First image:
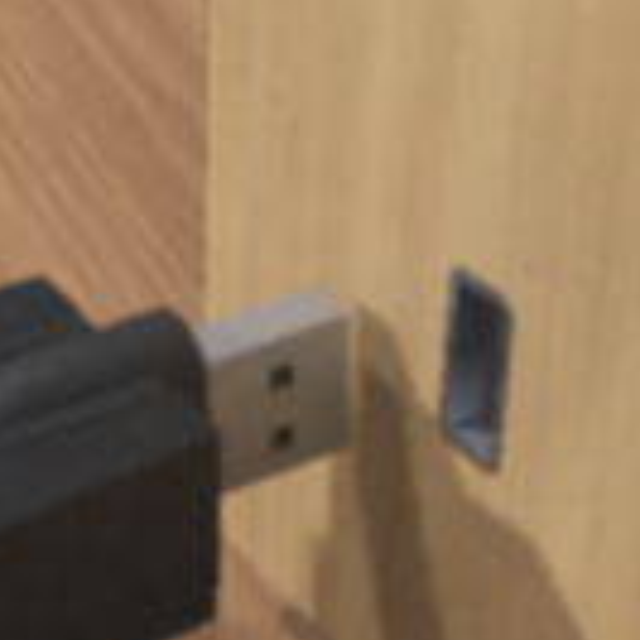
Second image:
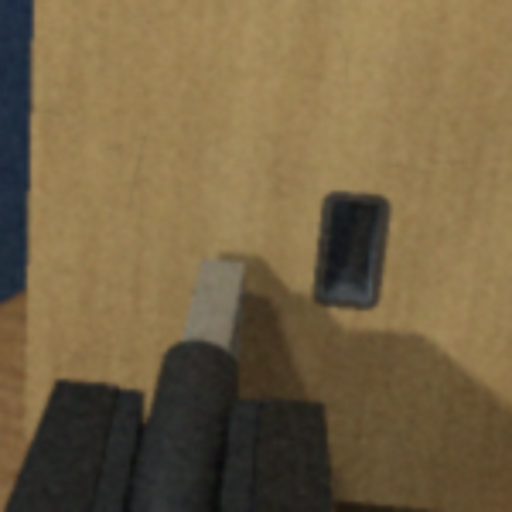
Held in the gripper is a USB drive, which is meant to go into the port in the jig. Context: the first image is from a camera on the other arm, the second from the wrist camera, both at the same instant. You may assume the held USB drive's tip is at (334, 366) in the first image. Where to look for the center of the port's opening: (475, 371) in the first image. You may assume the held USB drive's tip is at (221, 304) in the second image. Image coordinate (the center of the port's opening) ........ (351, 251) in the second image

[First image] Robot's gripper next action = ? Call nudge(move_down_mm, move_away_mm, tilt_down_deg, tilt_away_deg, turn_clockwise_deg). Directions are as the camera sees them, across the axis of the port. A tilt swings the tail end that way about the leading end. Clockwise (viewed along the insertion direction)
nudge(3.6, -13.7, 0, -5, 1)
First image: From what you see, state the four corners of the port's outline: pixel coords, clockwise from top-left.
(459, 277), (505, 311), (490, 464), (446, 428)
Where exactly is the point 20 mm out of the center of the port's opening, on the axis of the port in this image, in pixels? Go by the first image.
(226, 461)
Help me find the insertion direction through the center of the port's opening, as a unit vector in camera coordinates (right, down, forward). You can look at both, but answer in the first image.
[0.87, -0.30, 0.38]
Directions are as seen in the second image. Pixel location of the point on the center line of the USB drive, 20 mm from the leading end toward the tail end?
(181, 493)
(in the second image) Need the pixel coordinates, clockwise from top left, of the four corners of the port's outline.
(333, 198), (381, 203), (369, 302), (321, 297)
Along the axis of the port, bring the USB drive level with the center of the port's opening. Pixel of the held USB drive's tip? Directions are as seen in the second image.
(223, 287)
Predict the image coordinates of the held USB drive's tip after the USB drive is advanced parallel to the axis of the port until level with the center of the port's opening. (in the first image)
(360, 357)
